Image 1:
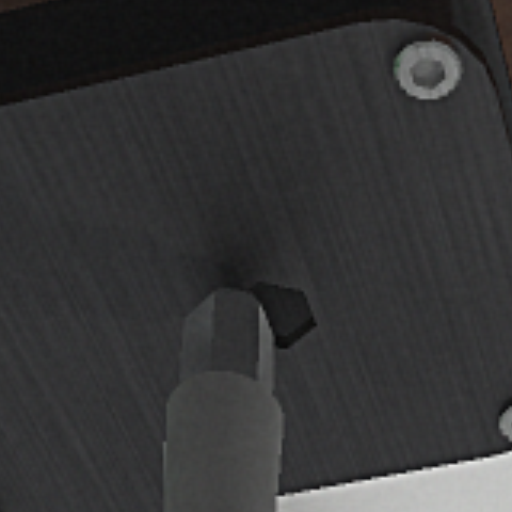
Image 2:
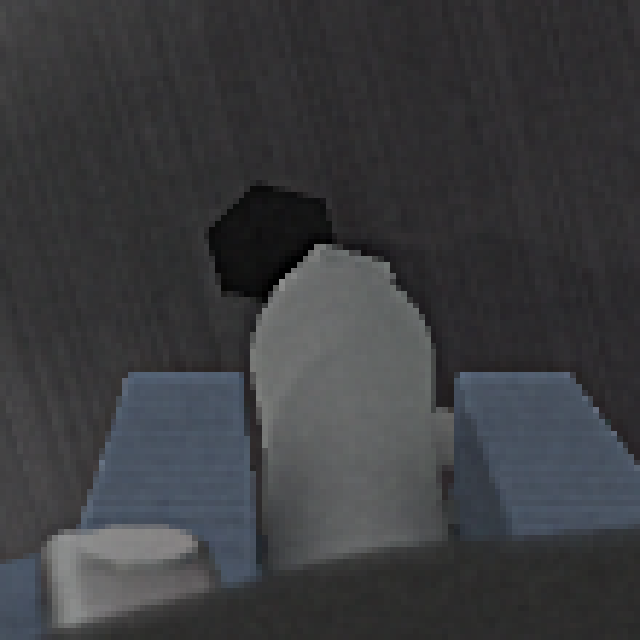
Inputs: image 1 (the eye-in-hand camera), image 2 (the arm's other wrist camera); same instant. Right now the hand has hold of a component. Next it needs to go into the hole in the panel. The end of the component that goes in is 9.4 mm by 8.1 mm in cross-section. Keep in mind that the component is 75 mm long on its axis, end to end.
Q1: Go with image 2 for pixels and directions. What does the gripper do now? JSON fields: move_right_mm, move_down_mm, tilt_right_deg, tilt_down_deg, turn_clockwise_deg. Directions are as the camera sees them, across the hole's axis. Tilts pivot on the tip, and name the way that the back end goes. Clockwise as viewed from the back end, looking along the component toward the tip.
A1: {"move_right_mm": -4.2, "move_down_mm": -2.9, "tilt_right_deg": 2, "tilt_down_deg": 0, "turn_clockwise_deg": 0}
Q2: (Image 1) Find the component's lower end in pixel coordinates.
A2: (230,311)
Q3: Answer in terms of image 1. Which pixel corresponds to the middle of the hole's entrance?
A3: (272,316)
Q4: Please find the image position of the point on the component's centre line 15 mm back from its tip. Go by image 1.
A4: (225,410)
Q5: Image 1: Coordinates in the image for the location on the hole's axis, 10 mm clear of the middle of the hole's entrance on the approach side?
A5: (268,378)
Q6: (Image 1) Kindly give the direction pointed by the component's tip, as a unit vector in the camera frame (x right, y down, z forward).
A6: [-0.04, -0.74, 0.67]
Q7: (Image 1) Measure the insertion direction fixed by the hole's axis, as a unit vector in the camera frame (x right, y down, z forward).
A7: [-0.01, -0.73, 0.68]
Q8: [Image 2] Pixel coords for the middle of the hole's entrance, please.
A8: (273,249)
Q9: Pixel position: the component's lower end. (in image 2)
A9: (336,300)
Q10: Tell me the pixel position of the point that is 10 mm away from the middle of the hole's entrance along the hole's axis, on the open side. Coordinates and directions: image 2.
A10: (279,284)
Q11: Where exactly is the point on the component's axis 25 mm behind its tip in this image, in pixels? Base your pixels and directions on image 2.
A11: (345,400)
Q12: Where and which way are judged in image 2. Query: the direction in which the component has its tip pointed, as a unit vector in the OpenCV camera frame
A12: [0.03, -0.27, 0.96]
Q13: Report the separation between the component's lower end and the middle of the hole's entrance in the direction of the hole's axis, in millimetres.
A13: 3
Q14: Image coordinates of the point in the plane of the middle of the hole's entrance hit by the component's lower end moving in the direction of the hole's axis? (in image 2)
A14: (334,290)
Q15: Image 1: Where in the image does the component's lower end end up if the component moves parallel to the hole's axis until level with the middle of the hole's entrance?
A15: (231,294)
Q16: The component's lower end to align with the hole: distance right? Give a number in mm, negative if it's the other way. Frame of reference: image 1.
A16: 4
